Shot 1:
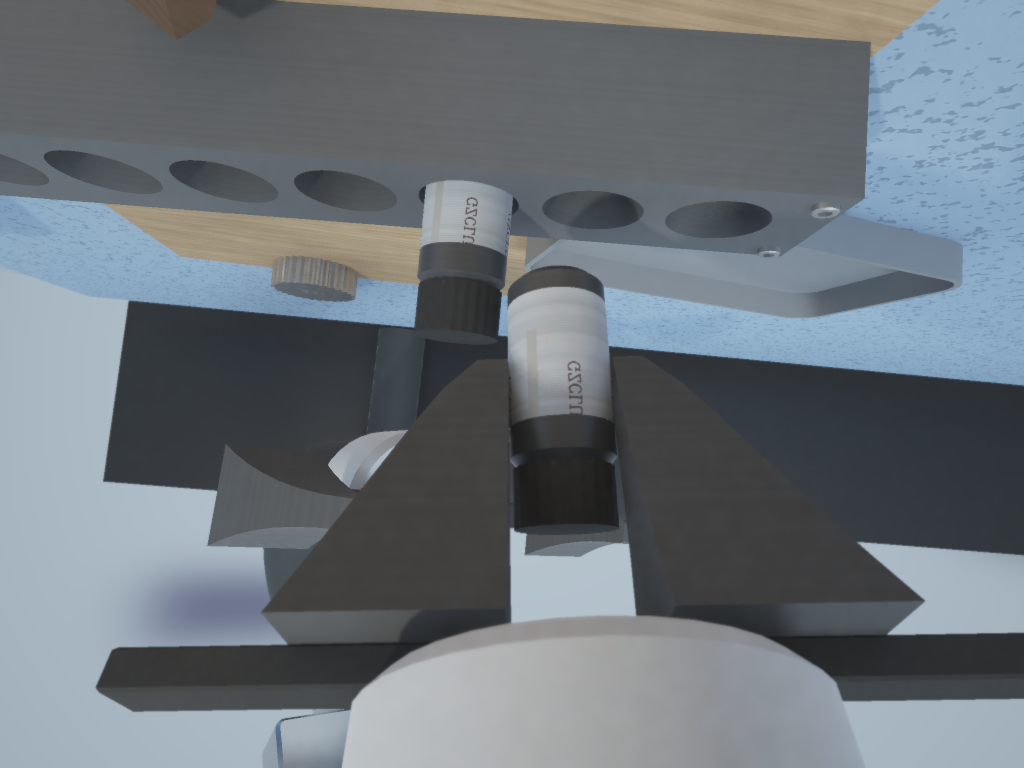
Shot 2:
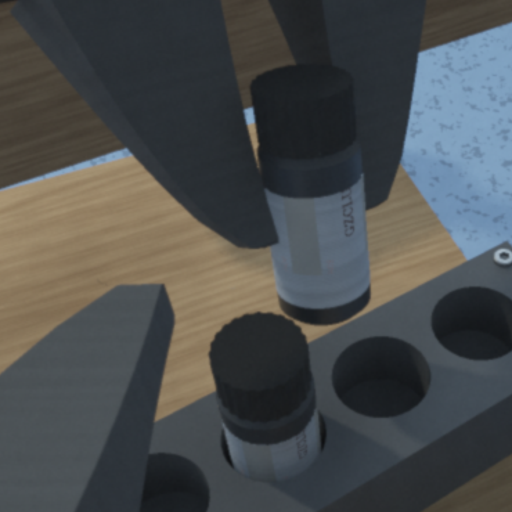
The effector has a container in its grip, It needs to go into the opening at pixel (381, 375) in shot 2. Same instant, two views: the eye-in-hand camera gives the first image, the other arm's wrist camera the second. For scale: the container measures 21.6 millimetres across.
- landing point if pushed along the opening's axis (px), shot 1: (562, 190)
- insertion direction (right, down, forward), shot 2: [-0.04, 0.62, 0.78]
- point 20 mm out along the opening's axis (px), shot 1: (586, 290)
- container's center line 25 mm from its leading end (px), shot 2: (315, 209)
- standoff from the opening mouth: 22.3 mm
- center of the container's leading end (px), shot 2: (325, 303)
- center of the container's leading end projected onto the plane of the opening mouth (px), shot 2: (329, 359)

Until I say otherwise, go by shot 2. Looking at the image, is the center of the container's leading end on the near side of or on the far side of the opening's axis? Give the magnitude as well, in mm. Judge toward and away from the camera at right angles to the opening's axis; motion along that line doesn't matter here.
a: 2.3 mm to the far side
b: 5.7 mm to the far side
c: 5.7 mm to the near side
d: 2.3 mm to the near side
b

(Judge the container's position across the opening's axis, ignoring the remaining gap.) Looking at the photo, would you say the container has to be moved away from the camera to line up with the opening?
No
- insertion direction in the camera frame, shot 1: [0.09, -0.99, 0.08]
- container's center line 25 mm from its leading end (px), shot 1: (559, 390)
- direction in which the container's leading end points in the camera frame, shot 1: [-0.02, -0.94, 0.34]
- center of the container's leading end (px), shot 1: (555, 285)
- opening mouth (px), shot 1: (592, 211)

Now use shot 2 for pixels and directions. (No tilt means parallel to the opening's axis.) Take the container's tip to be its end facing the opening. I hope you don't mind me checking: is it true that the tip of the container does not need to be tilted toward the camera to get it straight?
Yes

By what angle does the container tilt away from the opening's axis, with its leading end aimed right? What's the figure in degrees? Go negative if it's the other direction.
2.5
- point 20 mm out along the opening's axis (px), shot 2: (381, 326)

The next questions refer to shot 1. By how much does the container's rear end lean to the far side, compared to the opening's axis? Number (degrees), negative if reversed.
-14.5

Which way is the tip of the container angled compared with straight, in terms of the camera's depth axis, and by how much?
Away from the camera, 14.5°

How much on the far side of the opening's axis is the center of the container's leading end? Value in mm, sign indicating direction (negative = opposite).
-12.0

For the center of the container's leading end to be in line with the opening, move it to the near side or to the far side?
far side
